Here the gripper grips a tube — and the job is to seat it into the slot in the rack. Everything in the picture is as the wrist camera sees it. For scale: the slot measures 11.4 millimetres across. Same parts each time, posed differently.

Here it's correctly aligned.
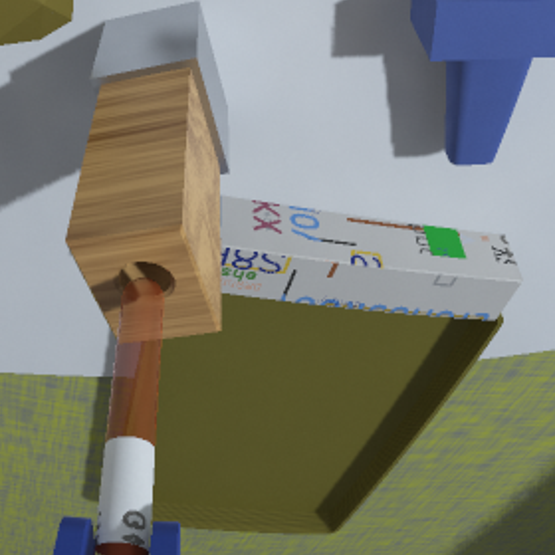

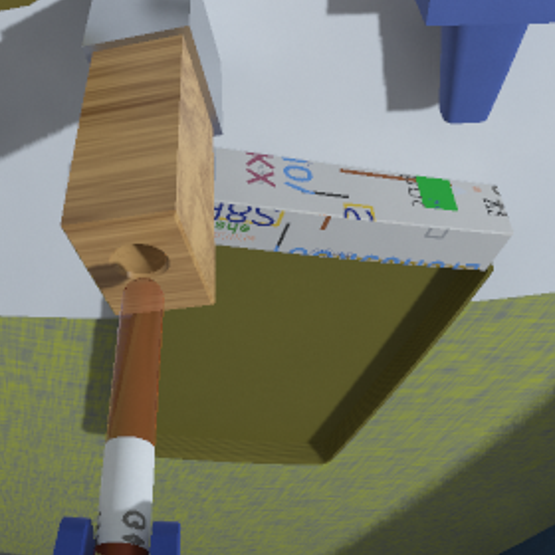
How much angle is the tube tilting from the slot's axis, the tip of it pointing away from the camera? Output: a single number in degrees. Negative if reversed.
7

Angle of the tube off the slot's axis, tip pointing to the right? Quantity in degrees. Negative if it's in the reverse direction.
1

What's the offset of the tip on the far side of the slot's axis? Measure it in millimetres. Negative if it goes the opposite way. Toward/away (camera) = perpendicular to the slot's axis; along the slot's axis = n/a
0.6

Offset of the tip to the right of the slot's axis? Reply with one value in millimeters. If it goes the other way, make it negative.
1.4

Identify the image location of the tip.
[144, 283]

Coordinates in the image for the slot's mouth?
[139, 262]

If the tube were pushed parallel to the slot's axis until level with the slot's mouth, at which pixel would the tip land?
[145, 264]

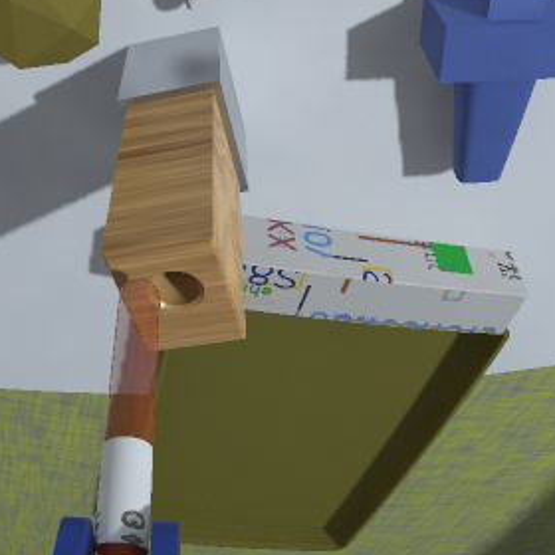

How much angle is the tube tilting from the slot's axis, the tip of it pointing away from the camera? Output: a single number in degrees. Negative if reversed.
-2

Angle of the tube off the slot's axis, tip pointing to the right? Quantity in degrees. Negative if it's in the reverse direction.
-1

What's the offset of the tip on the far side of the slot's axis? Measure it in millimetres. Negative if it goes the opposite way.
-6.9

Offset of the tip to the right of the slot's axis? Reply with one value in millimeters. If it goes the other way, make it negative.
-7.6

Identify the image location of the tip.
[140, 283]

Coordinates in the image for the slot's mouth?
[175, 291]

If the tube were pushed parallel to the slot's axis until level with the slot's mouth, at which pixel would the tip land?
[142, 267]

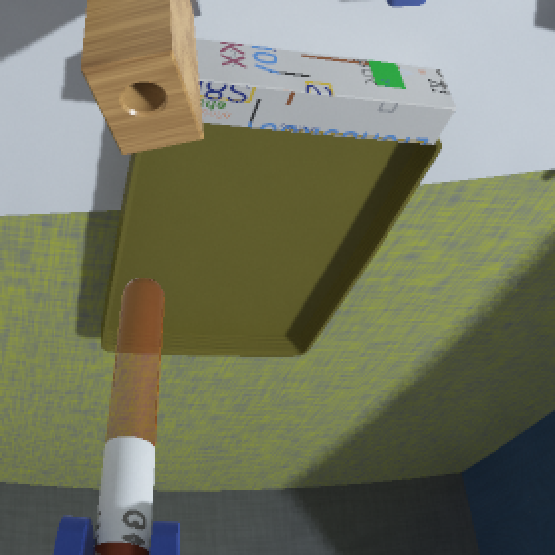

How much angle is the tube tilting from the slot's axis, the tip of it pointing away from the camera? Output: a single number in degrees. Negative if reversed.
11

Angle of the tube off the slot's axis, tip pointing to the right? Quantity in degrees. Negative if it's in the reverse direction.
5

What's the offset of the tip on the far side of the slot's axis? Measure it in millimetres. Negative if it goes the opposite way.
-4.0

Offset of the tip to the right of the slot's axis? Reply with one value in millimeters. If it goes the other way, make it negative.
-0.3

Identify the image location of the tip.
[144, 283]

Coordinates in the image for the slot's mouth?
[143, 99]

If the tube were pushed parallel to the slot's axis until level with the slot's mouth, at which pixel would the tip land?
[142, 89]

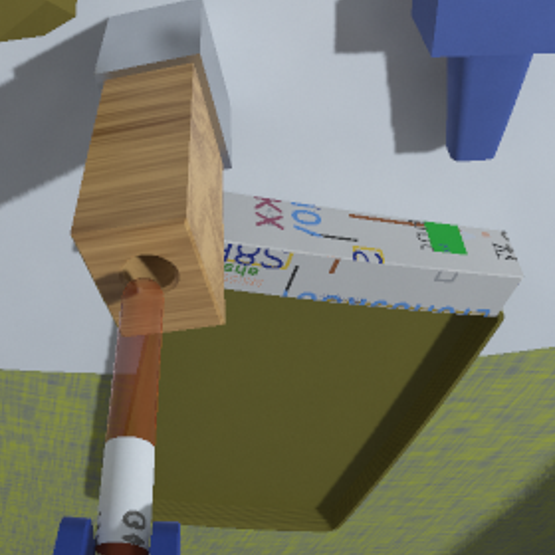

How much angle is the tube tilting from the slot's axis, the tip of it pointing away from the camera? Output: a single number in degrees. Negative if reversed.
0

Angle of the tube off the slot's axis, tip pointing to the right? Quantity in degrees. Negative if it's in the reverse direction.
0

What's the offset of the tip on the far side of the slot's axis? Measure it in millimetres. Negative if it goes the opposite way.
0.4

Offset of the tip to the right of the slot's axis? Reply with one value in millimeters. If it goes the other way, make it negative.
-0.8

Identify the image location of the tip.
[144, 283]

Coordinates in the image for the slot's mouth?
[148, 275]

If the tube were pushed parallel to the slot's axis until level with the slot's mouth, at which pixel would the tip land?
[145, 276]

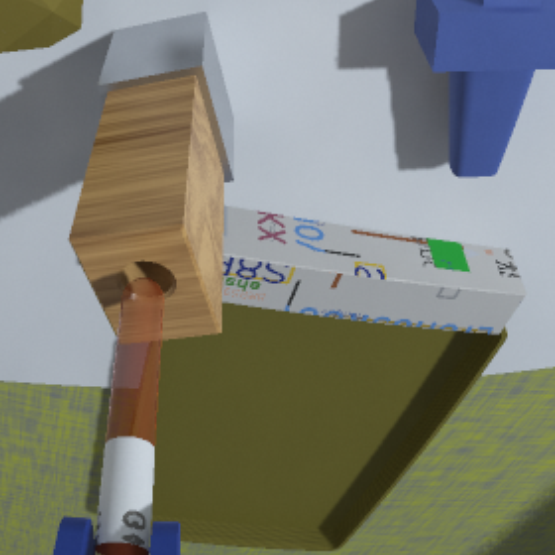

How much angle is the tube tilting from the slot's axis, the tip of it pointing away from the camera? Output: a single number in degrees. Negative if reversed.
-2

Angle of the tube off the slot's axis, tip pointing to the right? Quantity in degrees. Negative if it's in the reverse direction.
-1

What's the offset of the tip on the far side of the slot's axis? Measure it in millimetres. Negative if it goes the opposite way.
-1.7

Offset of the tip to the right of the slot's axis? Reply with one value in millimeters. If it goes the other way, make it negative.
-0.3

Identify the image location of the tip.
[144, 283]

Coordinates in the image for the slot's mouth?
[146, 282]

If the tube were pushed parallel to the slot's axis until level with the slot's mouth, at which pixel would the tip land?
[145, 276]

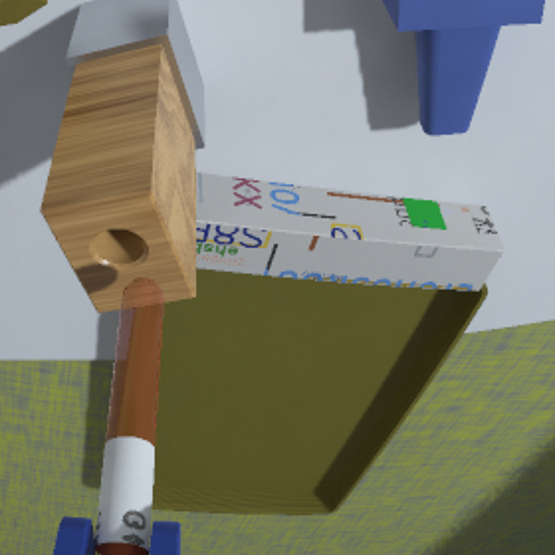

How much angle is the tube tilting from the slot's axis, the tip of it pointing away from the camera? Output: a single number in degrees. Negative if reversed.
0

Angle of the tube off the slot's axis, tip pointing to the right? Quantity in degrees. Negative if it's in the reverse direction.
1

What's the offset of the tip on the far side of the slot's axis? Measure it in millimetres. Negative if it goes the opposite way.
1.1

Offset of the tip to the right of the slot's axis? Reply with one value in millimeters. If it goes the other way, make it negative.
6.1

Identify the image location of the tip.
[144, 283]

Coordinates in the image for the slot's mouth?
[118, 249]

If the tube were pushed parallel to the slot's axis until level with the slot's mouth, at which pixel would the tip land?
[146, 255]

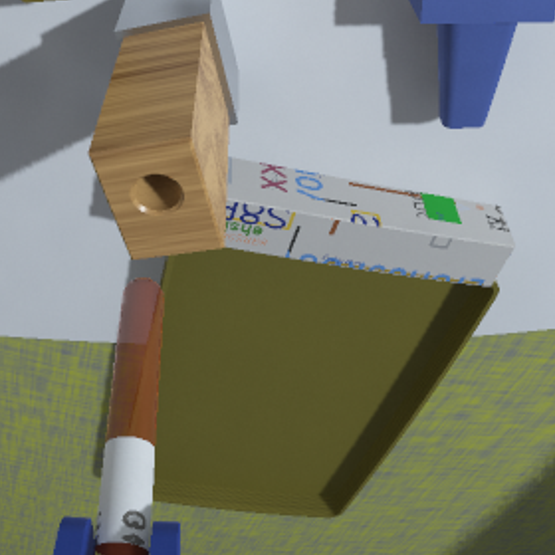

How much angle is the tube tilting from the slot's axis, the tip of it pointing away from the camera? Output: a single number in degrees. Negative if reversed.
-2

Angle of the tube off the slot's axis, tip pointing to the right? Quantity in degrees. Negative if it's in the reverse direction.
-2

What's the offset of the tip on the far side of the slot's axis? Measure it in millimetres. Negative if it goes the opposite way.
2.1

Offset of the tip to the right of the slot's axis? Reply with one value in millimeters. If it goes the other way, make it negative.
0.3

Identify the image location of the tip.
[144, 283]

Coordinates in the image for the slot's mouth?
[156, 195]

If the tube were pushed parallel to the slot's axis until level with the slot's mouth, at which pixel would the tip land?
[156, 201]
